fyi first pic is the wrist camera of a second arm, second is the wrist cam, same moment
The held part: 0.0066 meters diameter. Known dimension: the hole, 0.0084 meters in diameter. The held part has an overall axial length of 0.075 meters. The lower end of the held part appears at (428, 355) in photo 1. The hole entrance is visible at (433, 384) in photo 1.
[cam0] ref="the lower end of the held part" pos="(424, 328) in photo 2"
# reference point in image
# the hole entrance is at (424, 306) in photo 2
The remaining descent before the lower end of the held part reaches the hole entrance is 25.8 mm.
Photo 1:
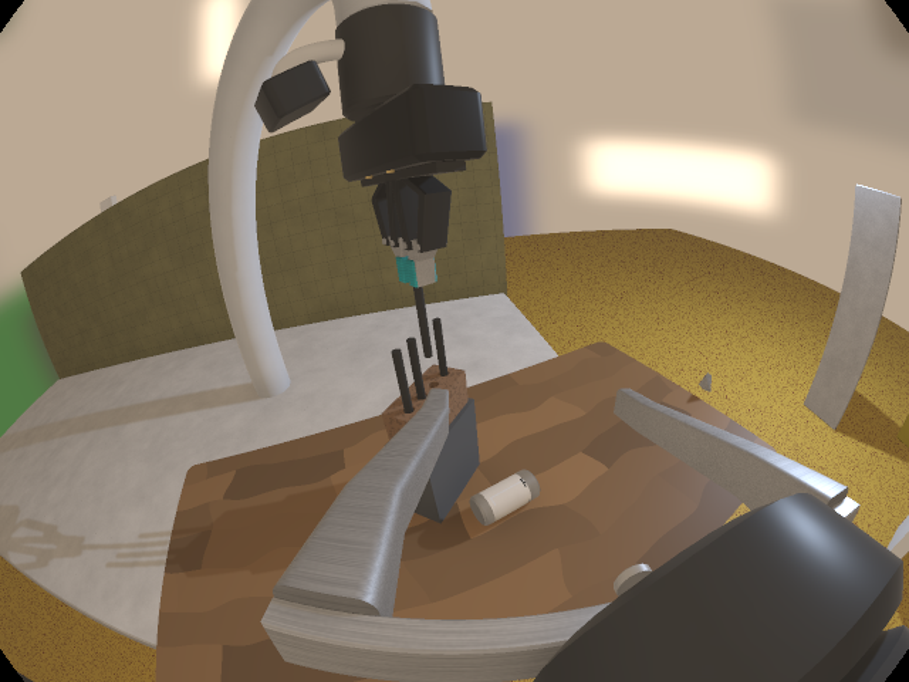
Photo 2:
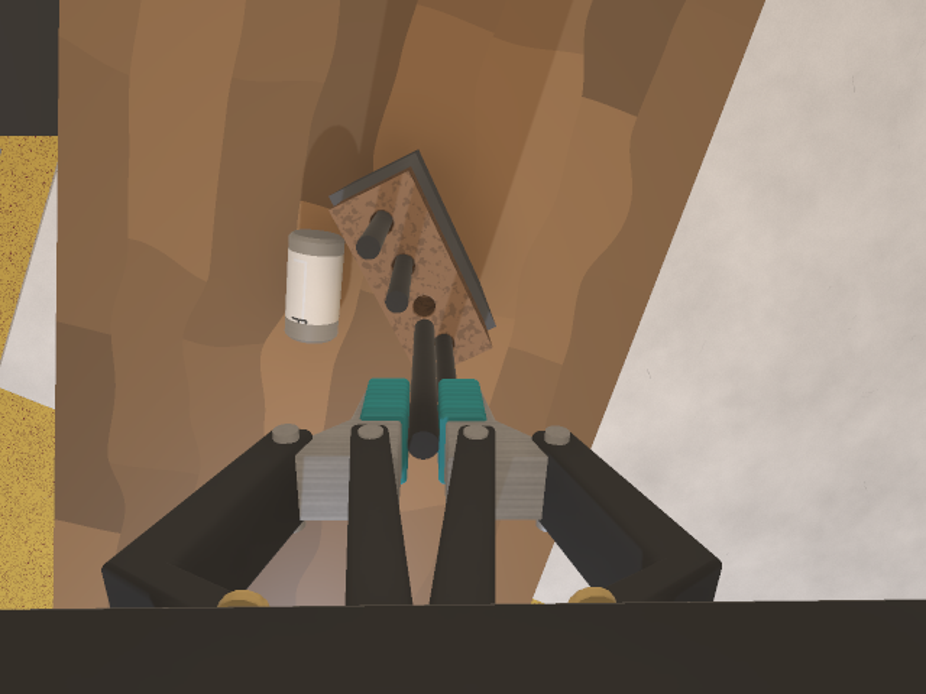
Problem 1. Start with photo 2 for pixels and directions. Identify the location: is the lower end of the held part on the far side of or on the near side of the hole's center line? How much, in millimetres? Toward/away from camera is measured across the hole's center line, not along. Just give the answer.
far side, 0.1 mm
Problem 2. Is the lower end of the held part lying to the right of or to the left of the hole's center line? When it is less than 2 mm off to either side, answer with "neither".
neither
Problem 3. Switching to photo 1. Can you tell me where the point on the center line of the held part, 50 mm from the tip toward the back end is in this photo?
(418, 292)
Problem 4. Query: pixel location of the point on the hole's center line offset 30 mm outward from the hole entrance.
(427, 350)
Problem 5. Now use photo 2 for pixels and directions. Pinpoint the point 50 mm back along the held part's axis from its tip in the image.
(423, 393)
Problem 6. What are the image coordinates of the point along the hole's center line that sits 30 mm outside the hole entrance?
(423, 332)
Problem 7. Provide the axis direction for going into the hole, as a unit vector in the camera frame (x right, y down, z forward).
[-0.05, -0.35, 0.93]
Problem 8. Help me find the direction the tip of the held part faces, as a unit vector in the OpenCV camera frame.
[-0.05, -0.35, 0.93]
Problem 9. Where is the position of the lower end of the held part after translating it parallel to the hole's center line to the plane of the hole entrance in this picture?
(424, 306)
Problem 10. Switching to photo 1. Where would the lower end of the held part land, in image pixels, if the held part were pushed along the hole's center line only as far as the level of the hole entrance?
(433, 384)
